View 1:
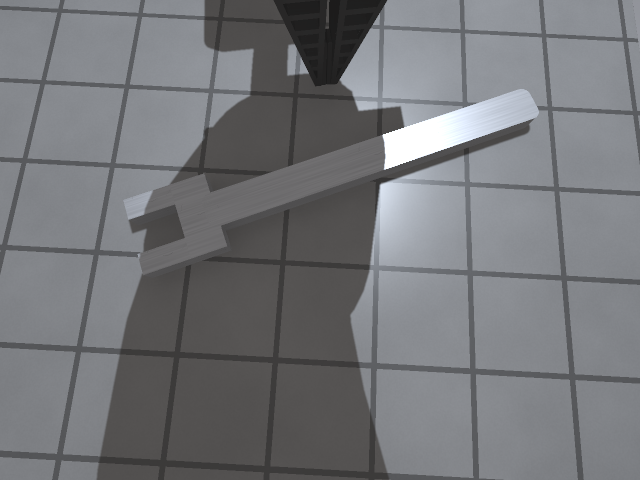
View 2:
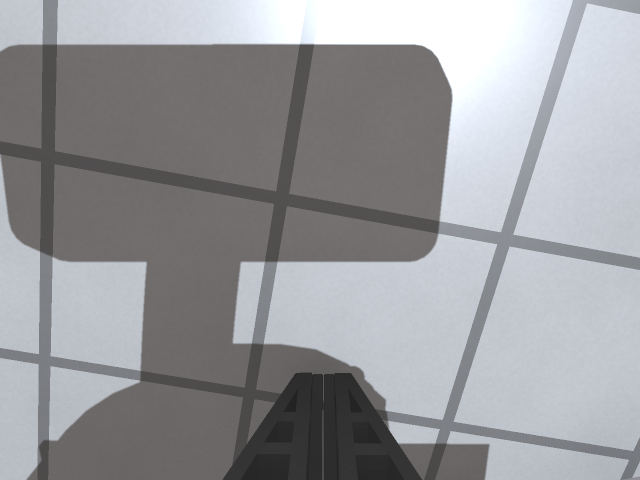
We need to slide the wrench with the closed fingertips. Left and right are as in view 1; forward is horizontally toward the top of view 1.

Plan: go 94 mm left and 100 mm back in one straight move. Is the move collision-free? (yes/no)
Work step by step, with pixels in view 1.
Path of the gripper's tip: [325, 78] to [122, 270]
Height above the table: 5 mm to 5 mm
After 73 mm, a finger hits the wrench at [206, 181].
Answer: no
